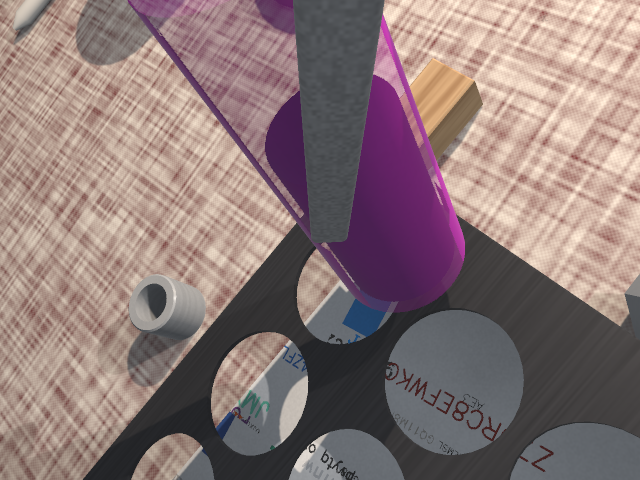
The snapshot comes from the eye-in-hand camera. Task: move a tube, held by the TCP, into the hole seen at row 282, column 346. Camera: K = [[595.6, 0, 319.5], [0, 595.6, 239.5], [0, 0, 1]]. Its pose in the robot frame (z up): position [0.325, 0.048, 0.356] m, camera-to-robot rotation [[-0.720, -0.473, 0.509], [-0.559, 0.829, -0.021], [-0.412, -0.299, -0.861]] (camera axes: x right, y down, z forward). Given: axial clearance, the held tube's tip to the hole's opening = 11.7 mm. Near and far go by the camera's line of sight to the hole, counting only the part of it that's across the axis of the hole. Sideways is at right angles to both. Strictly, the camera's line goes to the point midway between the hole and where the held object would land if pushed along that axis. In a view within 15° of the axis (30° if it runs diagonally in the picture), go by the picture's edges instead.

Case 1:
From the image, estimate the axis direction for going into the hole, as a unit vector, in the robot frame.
[-0.13, 0.02, -0.99]
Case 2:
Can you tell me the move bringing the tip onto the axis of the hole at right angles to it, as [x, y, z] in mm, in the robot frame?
[15.5, 11.2, -1.9]
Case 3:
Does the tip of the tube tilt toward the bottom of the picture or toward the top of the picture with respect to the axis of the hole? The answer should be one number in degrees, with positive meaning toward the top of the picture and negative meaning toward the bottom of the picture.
-10
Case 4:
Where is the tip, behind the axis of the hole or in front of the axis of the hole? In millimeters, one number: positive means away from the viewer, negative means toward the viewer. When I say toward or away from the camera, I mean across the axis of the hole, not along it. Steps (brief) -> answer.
Tip at (402, 256), hole at (346, 282)
Gap along the axis ≈ 11.7 mm
Pushed straight in, it lands at (422, 274)
Its miss has a component of 55.1 px toward the viewer
Scale that way ≈ 3.73 px/mm
Offset = 55.1 / 3.73 = 14.8 mm
Final answer: -14.8
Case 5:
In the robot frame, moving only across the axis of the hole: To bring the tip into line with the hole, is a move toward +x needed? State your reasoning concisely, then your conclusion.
Move toward the bottom of the picture ≈ 12.3 mm, along [0.08, 1.00, 0.01]
Move away from the viewer ≈ 14.8 mm, along [0.99, -0.07, -0.13]
x: 12.3 × 0.08 + 14.8 × 0.99 = 15.6 mm
Final answer: Yes
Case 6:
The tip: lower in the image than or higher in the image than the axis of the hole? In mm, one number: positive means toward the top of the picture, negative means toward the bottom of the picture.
12.3
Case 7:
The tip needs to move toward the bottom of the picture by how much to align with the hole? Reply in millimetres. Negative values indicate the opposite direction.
12.3
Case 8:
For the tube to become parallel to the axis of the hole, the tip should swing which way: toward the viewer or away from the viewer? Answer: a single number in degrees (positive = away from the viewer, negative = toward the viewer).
0
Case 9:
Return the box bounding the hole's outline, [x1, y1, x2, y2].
[293, 226, 403, 344]
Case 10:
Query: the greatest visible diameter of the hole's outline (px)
124 px
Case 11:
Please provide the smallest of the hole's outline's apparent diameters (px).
103 px
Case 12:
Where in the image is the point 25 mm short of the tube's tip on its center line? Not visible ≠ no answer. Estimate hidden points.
(364, 187)
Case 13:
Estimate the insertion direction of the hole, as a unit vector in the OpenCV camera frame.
[0.49, 0.37, 0.79]
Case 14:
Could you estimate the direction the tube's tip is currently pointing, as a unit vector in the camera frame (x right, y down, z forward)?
[0.37, 0.50, 0.78]
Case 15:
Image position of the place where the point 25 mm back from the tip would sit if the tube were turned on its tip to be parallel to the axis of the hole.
(347, 206)
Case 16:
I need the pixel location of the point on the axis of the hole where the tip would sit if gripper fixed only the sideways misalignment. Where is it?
(322, 266)
